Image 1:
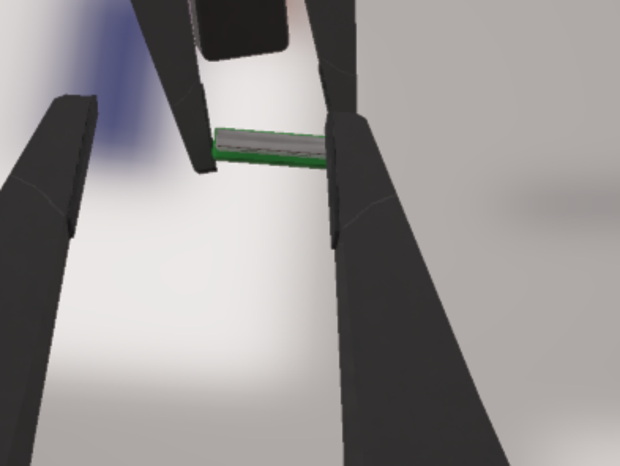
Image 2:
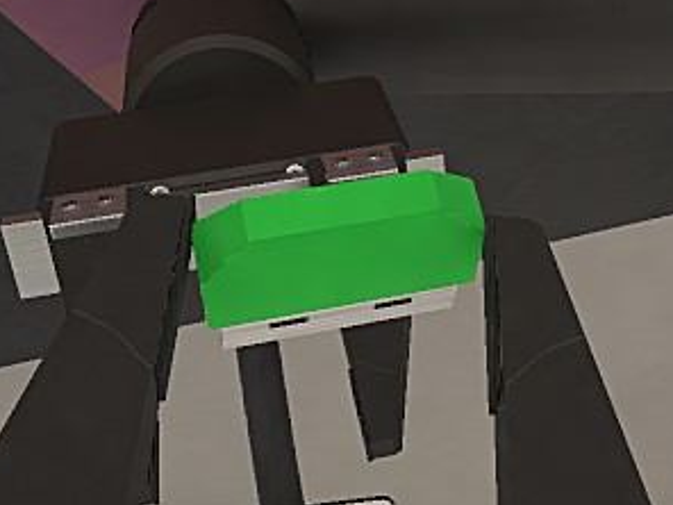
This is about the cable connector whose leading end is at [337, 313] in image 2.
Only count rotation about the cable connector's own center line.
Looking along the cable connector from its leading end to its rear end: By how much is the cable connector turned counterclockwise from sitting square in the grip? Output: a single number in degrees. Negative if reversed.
-14.7
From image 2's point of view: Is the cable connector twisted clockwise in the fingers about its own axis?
No
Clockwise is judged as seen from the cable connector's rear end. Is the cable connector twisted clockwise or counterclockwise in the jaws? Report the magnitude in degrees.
14.7° counterclockwise
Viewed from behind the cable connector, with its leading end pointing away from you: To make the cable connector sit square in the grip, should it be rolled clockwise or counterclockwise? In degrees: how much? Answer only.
14.7° clockwise
